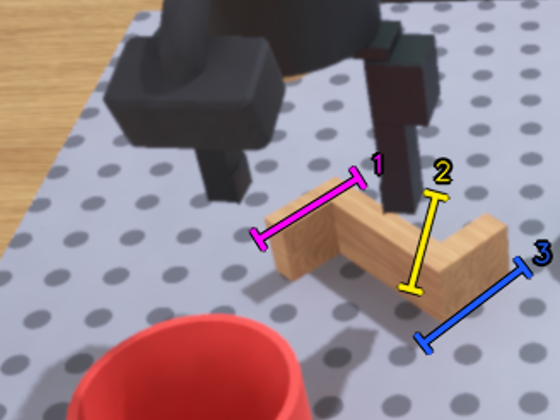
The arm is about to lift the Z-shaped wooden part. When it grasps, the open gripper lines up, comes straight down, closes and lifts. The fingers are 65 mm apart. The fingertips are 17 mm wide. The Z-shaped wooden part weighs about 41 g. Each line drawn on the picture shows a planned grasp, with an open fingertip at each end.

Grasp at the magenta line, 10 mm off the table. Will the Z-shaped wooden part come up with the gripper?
No
